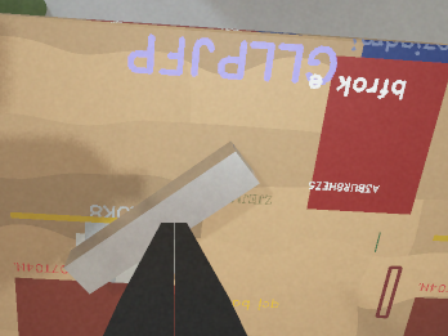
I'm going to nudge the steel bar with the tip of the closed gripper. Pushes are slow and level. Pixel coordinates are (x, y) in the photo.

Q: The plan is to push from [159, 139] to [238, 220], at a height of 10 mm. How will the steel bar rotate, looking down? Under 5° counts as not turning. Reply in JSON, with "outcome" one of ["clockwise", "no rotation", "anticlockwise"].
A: {"outcome": "clockwise"}
